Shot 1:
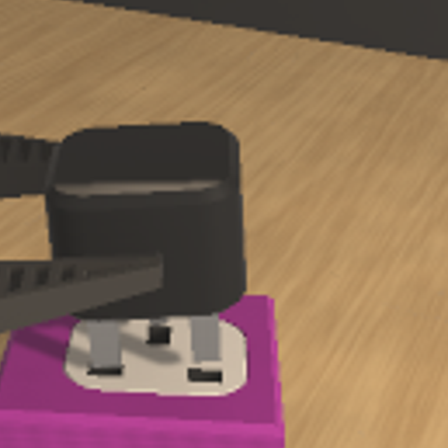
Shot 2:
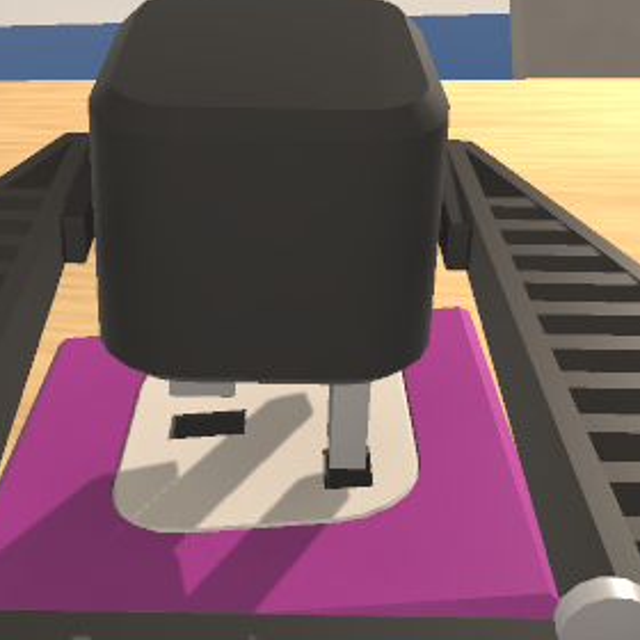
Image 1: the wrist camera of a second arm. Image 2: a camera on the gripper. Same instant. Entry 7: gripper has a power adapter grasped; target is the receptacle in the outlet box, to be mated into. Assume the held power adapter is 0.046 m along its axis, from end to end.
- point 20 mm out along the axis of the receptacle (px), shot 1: (162, 271)
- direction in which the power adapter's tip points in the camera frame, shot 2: [-0.02, 0.93, 0.37]
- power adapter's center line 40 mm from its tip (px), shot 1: (145, 179)
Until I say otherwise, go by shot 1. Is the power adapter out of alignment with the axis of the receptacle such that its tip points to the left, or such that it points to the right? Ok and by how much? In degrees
right, 7°
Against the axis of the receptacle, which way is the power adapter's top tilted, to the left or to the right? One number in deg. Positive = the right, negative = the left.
-7
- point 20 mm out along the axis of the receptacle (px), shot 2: (250, 272)
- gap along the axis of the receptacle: 4 mm
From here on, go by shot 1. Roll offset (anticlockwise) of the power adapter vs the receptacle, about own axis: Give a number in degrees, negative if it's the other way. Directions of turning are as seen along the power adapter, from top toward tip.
1
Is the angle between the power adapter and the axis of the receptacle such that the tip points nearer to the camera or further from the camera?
further
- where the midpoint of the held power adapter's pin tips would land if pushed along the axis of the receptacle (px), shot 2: (267, 419)
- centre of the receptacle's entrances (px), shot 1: (157, 351)
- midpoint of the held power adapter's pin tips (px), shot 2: (263, 390)
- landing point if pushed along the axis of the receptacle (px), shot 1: (157, 351)
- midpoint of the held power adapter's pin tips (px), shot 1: (158, 334)
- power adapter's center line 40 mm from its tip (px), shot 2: (269, 90)
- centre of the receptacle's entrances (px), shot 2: (267, 419)
